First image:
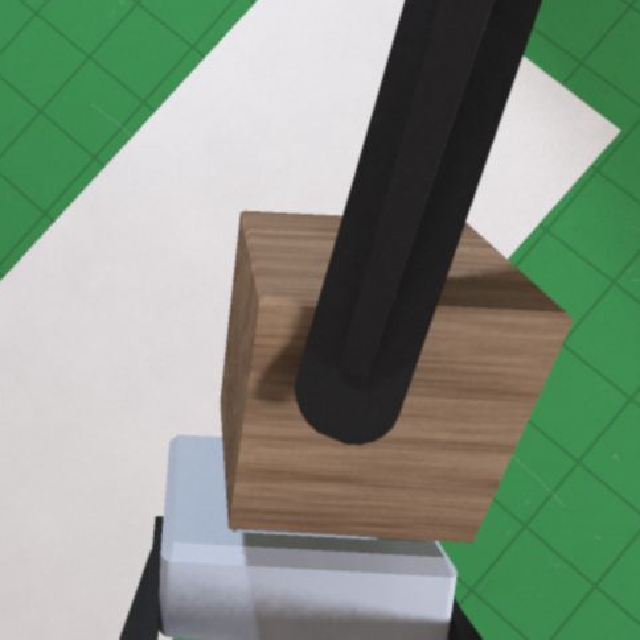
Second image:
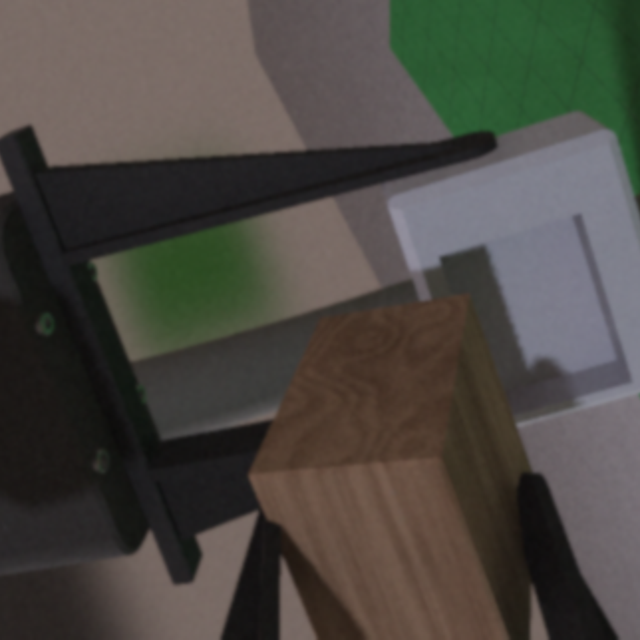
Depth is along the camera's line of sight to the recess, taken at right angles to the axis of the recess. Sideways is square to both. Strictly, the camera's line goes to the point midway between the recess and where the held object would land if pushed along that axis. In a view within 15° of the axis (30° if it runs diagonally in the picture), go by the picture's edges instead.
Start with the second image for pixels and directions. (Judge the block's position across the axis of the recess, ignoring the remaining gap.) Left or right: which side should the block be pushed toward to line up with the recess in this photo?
right
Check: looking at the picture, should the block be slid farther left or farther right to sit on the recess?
Farther right
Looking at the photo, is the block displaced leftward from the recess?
Yes
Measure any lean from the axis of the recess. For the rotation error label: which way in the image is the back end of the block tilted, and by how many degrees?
Left, 17°
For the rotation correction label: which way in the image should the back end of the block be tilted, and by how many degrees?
Right, 17°
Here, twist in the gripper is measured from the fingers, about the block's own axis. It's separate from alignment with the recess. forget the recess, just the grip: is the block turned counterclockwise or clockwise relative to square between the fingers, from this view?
counterclockwise
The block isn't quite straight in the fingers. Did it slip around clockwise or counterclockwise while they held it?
It slipped around counterclockwise, 26 degrees.
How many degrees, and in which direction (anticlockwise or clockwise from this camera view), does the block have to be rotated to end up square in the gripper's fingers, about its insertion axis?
26°, clockwise
